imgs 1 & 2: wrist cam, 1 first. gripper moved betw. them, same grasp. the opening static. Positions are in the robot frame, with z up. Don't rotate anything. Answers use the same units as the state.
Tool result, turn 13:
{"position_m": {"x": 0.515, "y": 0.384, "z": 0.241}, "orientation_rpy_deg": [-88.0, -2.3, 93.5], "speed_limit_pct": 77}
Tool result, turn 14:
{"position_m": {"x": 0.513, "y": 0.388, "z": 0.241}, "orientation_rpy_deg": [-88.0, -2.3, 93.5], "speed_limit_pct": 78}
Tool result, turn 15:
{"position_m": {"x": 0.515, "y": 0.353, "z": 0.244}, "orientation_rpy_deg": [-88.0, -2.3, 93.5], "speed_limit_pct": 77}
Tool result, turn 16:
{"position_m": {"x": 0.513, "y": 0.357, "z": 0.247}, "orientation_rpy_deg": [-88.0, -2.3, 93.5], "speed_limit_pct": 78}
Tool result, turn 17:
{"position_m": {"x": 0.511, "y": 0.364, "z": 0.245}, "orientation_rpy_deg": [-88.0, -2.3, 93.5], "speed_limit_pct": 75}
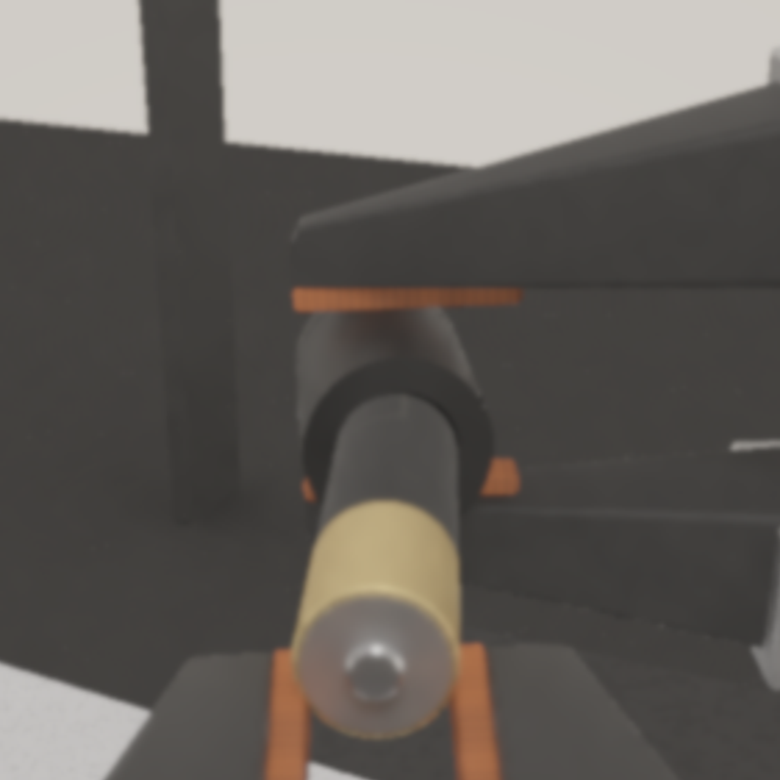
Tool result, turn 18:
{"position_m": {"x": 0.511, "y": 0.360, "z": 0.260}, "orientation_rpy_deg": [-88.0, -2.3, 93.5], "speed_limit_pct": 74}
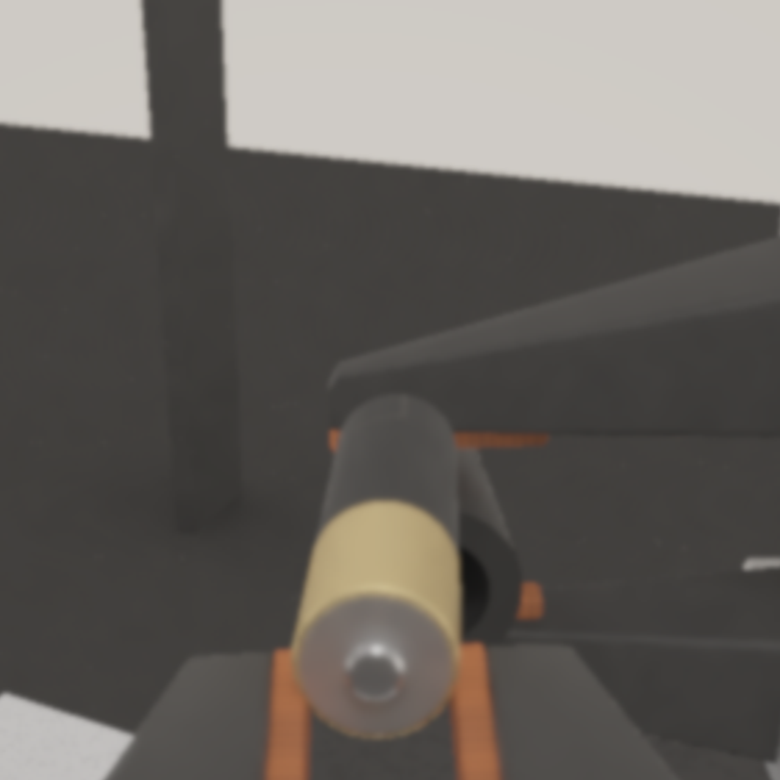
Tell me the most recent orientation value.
[-88.0, -2.3, 93.5]
